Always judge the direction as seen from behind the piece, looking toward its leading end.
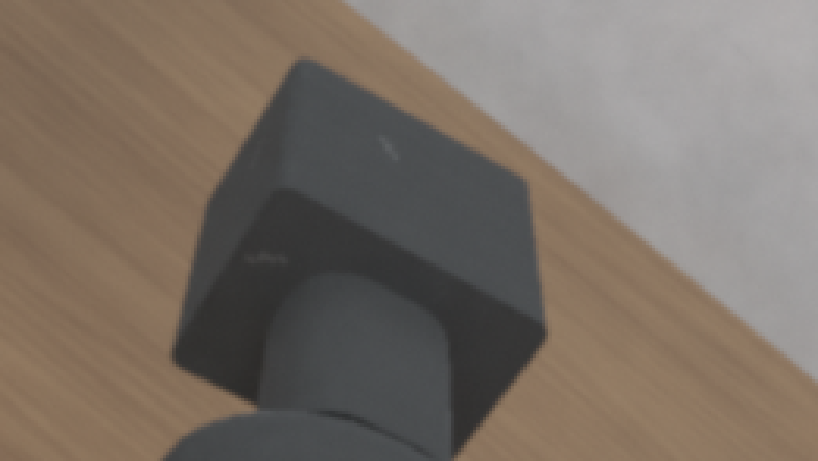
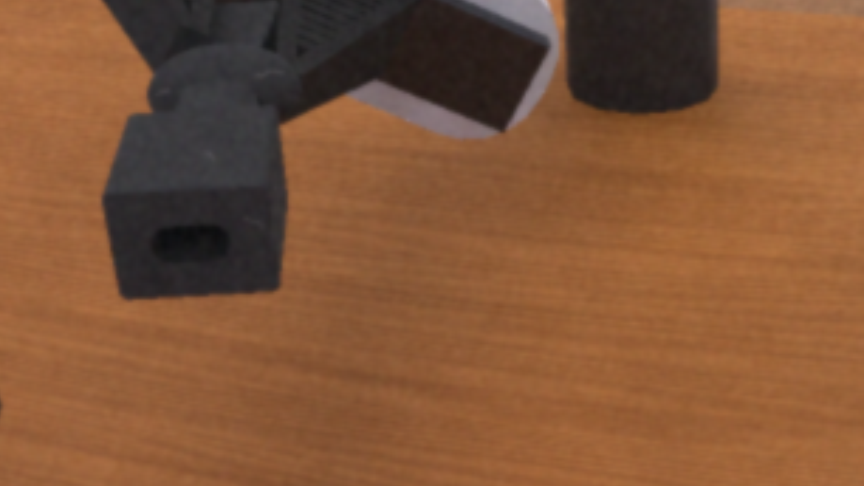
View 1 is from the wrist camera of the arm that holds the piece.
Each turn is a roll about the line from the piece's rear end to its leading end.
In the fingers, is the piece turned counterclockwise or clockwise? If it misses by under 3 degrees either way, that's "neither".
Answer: Clockwise
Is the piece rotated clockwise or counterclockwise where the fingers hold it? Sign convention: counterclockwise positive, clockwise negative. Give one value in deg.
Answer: -30
